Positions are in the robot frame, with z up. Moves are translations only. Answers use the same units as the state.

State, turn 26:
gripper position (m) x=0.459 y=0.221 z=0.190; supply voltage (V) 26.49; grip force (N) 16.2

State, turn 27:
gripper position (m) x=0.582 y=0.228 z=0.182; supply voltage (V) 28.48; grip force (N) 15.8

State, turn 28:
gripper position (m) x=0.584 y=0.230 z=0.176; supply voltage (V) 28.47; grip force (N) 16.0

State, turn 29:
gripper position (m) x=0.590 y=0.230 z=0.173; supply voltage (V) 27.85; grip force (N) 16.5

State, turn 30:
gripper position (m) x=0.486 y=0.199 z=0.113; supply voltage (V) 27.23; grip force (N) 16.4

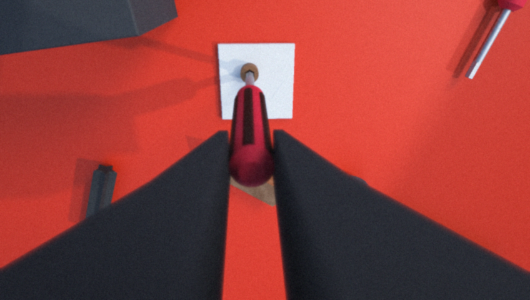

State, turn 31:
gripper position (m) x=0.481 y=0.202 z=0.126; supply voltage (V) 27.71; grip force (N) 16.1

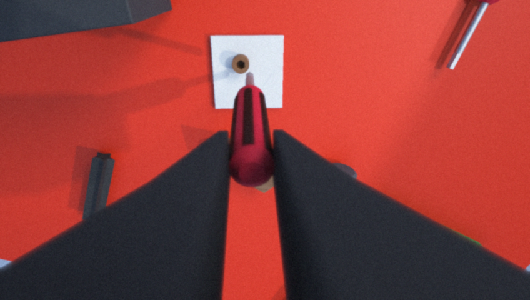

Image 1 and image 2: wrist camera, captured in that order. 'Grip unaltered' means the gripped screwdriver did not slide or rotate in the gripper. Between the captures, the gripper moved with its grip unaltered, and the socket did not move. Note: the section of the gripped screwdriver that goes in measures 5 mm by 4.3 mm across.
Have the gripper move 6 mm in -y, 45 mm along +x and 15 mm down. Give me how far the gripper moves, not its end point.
x=0.045 y=-0.006 z=-0.015

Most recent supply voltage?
27.71 V
